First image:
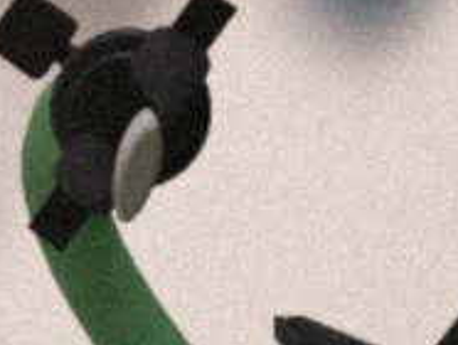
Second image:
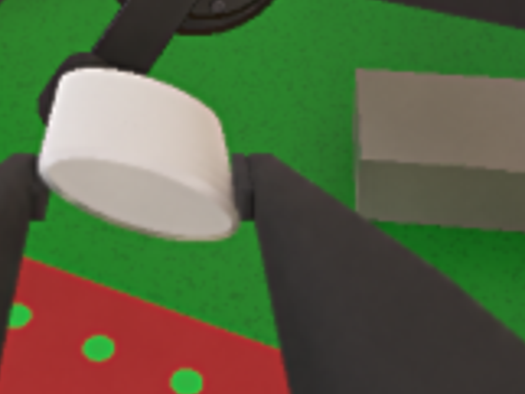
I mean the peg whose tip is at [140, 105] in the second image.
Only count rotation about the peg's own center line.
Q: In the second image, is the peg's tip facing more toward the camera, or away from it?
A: Away

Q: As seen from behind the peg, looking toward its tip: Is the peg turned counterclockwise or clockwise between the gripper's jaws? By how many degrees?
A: Clockwise, 17.6°

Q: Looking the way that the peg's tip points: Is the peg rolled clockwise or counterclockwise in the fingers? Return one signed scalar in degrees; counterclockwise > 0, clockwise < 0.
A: -17.6
